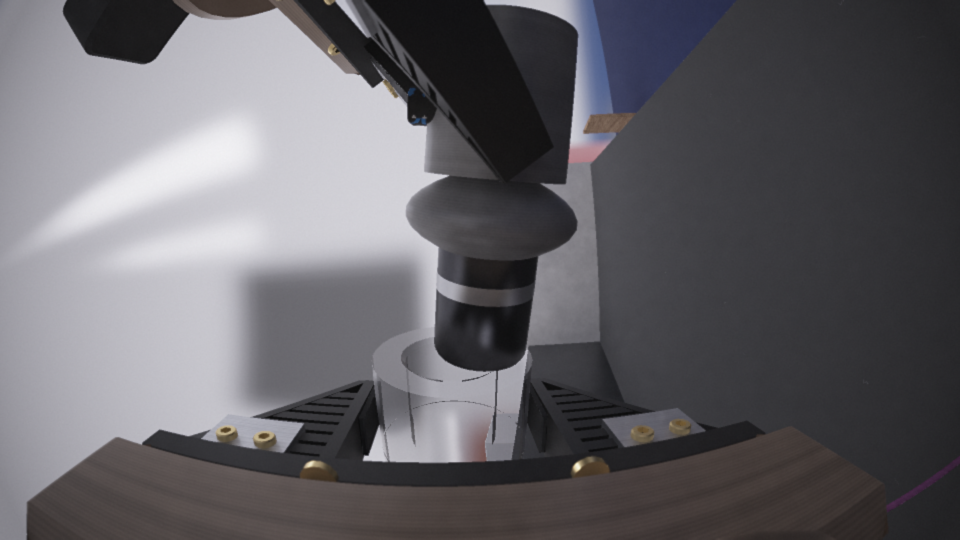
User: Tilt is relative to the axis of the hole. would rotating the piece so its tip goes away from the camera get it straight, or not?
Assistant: no
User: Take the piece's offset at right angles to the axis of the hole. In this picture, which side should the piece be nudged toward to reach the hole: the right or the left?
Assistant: It should be nudged toward the left.
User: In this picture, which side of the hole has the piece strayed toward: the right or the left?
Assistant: It has strayed toward the right.
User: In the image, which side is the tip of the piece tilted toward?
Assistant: Left
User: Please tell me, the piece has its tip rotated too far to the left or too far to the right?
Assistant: Too far to the left.
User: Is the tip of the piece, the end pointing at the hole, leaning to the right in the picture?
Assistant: No
